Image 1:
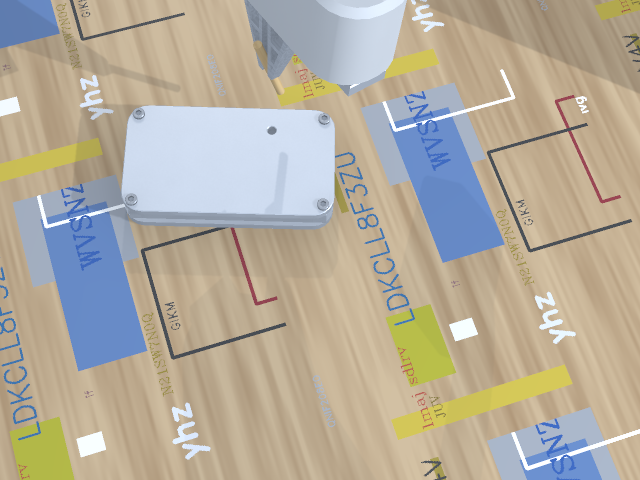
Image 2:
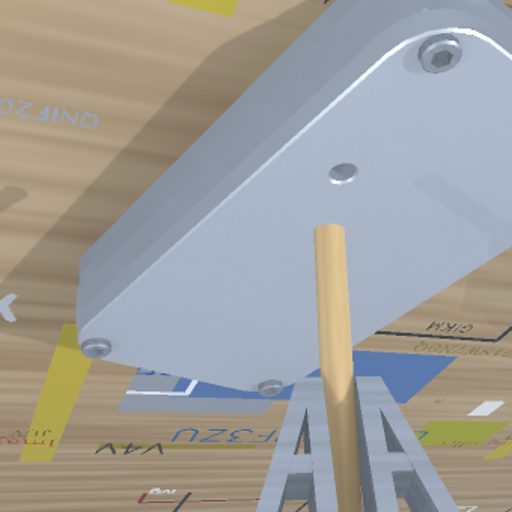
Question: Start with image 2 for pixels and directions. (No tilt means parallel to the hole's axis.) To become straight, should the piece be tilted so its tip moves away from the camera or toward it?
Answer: It should be tilted so its tip moves away from the camera.
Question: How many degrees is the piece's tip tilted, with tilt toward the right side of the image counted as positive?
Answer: 9°
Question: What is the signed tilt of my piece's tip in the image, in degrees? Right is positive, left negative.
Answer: 9°
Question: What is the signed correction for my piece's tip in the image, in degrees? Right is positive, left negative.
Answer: -9°
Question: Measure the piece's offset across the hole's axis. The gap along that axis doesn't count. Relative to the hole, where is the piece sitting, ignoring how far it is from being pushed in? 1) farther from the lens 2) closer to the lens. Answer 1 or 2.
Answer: 2
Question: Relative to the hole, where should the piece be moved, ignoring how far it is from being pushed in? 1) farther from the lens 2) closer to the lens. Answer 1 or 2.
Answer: 1
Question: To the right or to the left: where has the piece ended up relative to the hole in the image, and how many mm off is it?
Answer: To the left, 3.9 mm
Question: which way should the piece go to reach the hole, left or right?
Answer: right
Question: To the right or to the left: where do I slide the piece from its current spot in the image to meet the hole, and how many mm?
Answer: To the right, 3.9 mm
